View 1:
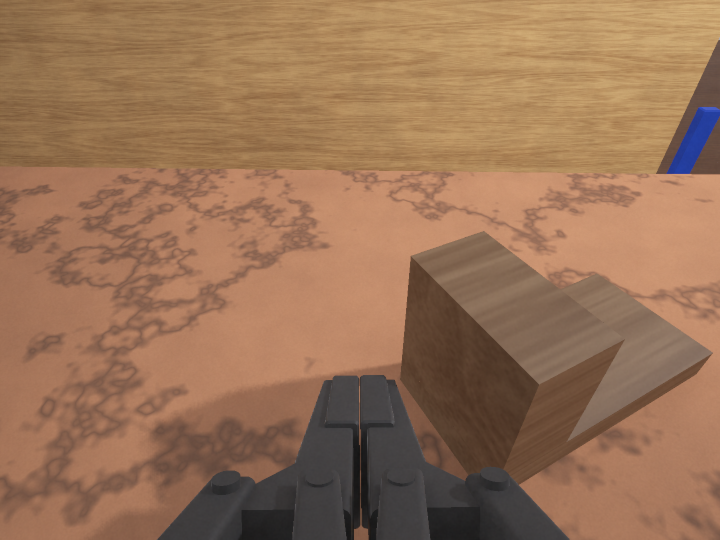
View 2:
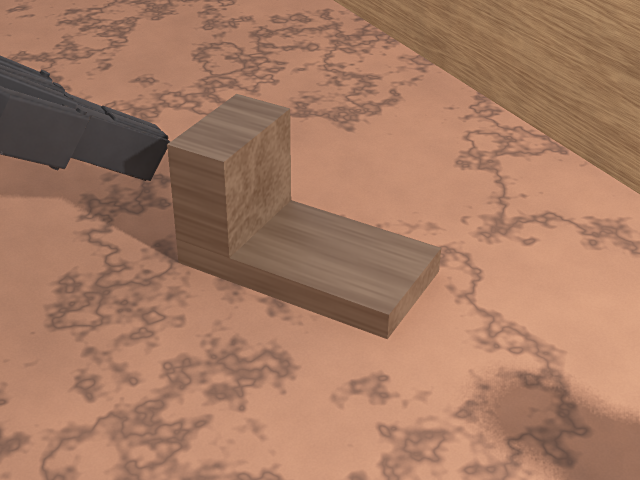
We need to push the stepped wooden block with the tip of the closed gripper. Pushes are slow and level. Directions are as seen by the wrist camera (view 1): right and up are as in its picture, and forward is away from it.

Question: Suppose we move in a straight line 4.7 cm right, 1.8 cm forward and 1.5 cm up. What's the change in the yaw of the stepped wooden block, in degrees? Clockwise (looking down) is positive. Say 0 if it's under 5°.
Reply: 0

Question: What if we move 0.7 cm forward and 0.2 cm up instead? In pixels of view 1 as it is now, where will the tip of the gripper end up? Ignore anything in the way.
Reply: (359, 403)

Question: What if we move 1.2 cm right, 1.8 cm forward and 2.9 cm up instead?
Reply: (396, 311)
